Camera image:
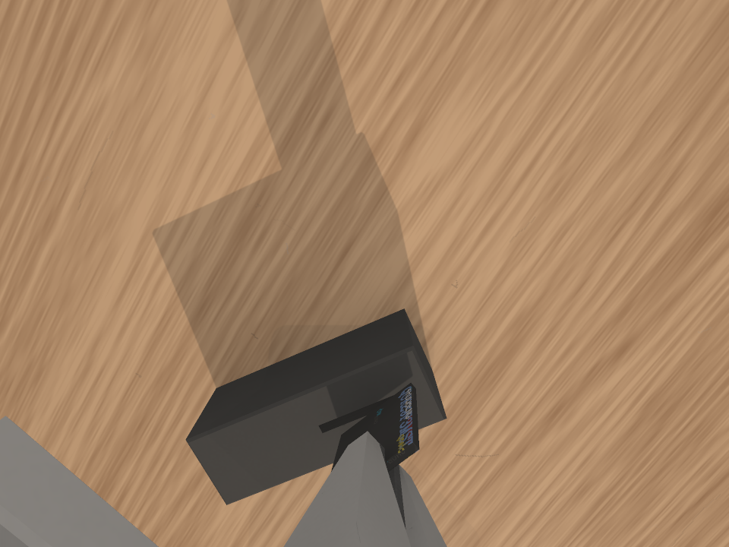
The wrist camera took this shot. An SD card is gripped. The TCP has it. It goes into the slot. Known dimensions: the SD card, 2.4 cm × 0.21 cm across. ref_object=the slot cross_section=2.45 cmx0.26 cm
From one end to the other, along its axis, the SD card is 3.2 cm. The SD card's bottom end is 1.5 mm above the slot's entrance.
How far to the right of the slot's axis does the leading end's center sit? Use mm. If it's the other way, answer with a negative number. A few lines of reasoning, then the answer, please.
Leading end at (378, 411), slot at (361, 412)
Gap along the axis ≈ 1.5 mm
Pushed straight in, it lands at (377, 408)
Its miss has a component of 16.6 px to the right
Scale that way ≈ 3.72 px/mm
Offset = 16.6 / 3.72 = 4.5 mm
Answer: 4.5
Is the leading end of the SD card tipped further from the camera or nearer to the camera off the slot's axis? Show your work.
If it were straight, the SD card would be seen about 31° from end-on
It's seen about 25° from end-on
Its back end leans 31 - 25 = 6° nearer to the camera, so its leading end points further from the camera
Answer: Further
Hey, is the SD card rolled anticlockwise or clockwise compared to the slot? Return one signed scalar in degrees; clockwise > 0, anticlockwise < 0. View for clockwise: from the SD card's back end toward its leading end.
-16
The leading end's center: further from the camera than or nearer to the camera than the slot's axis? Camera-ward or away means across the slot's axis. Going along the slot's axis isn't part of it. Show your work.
Leading end at (378, 411), slot at (361, 412)
Gap along the axis ≈ 1.5 mm
Pushed straight in, it lands at (377, 408)
Its miss has a component of 3.8 px nearer to the camera
Scale that way ≈ 3.31 px/mm
Offset = 3.8 / 3.31 = 1.1 mm
Answer: Nearer
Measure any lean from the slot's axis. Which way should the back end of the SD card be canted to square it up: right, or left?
It should be canted right.
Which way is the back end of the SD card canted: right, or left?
It's canted left.
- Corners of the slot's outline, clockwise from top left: (318, 425), (401, 392), (405, 400), (322, 433)
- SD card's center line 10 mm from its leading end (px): (375, 429)
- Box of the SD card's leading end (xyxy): [341, 382, 416, 440]
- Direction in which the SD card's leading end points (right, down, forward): [0.08, -0.15, 0.99]
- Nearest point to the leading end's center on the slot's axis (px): (361, 415)
